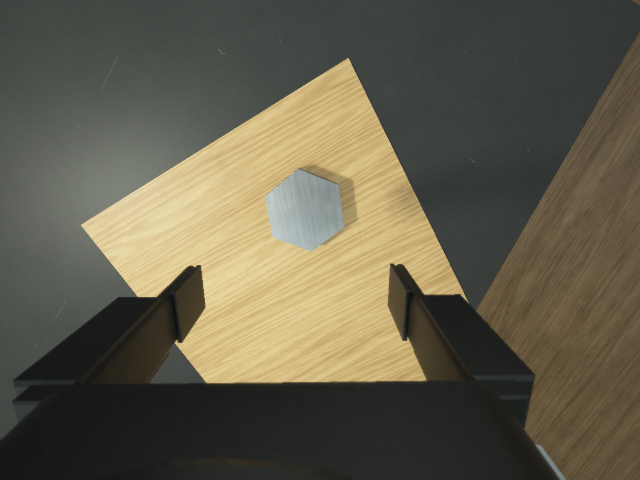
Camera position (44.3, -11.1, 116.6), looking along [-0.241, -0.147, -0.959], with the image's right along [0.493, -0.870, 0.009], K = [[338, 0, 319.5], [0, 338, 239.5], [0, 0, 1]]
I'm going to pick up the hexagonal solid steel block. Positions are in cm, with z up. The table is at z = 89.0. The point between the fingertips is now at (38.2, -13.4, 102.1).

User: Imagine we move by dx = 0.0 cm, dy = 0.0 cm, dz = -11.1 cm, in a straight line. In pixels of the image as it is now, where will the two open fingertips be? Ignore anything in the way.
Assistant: (249, 227) and (359, 226)

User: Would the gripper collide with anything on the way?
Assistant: No.
